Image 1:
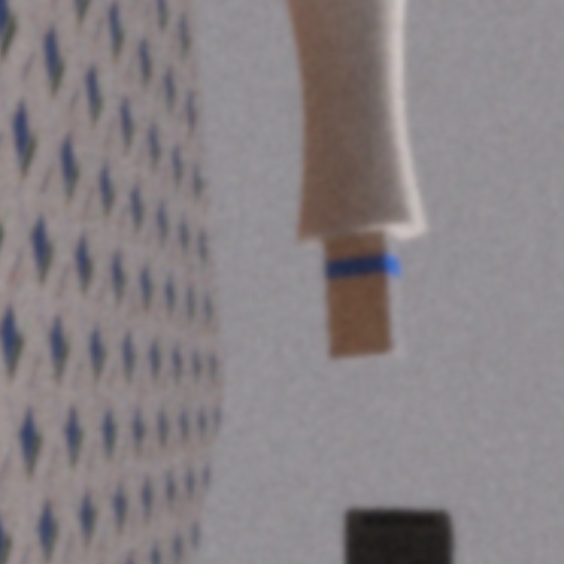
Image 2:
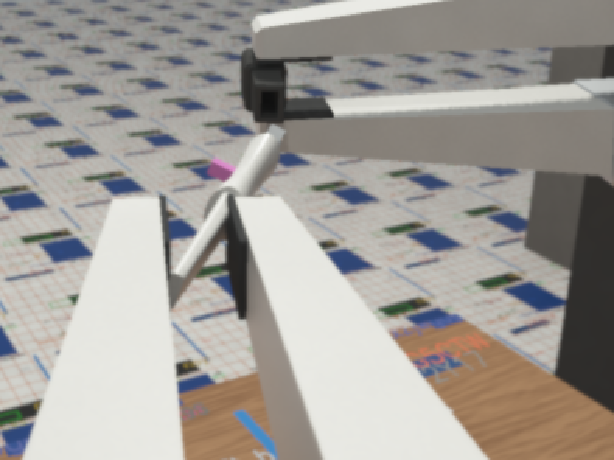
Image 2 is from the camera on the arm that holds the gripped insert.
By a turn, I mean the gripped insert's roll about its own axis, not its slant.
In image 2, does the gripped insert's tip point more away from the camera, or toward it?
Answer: Away

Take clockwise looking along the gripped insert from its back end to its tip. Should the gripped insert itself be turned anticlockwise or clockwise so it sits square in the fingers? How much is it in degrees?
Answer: 18° anticlockwise
